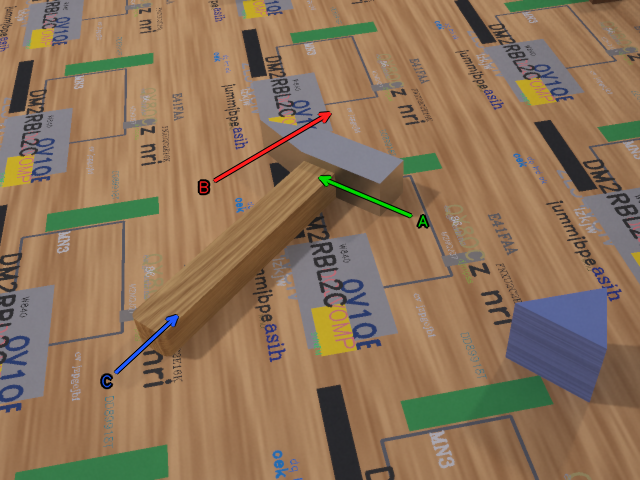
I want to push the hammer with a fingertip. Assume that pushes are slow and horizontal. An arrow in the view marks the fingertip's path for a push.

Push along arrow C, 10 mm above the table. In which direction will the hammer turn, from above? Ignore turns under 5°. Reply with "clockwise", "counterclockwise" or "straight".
straight
